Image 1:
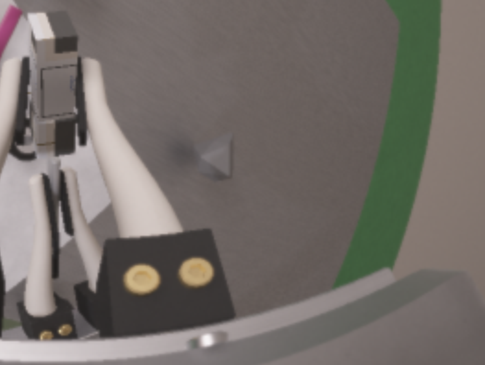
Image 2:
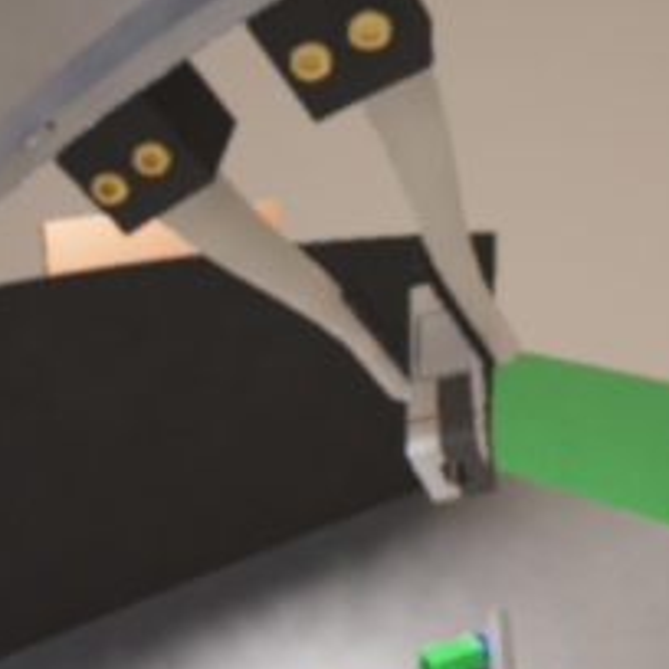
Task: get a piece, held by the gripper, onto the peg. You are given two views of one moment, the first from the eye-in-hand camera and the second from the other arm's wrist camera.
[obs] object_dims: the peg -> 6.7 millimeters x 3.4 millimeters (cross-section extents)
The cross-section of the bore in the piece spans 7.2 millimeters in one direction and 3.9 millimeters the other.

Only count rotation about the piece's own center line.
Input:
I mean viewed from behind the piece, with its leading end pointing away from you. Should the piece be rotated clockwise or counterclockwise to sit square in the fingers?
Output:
clockwise
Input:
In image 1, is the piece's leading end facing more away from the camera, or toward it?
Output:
away
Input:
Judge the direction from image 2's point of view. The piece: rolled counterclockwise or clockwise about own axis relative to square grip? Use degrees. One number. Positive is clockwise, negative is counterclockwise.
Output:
11
